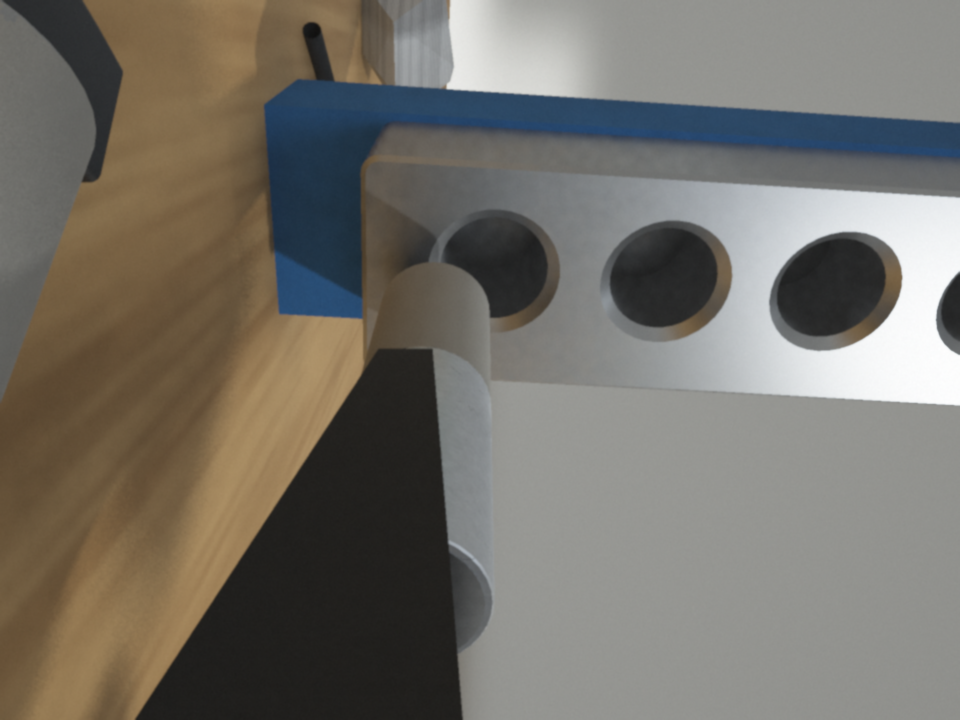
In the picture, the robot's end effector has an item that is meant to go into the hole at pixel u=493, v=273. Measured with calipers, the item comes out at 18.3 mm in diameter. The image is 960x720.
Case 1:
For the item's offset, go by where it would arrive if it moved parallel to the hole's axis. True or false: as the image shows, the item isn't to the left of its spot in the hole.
False
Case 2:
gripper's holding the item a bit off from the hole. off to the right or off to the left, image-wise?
to the left
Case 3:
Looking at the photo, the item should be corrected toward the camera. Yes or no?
Yes
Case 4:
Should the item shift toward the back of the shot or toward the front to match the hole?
Toward the front
